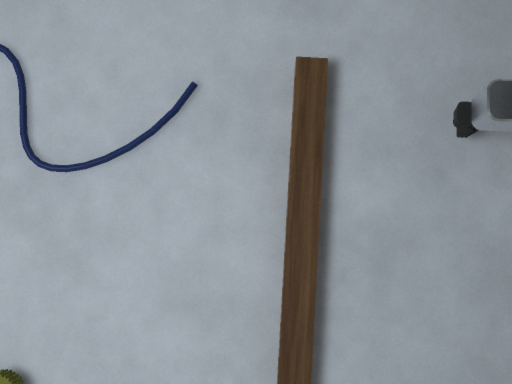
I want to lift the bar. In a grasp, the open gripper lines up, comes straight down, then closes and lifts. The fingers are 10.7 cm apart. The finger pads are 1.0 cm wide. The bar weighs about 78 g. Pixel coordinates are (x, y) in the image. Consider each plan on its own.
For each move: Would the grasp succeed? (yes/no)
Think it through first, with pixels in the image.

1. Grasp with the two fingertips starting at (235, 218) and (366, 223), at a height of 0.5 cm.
Way in: clear.
The fingers overlap it by 1.4 cm from their tips.
Width at the pads: 2.5 cm
Once gripped, the pads press on it head-on.
Weight: about 78 g
Center of mass: (302, 220), 0.0 cm horizontally from the middle of where it's gripped
The pads can hold that.
Answer: yes

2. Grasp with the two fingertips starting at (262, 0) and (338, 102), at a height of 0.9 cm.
Way in: clear.
The fingers overlap it by 1.0 cm from their tips.
They only catch its edge, so the first finger pushes it aside.
Answer: no
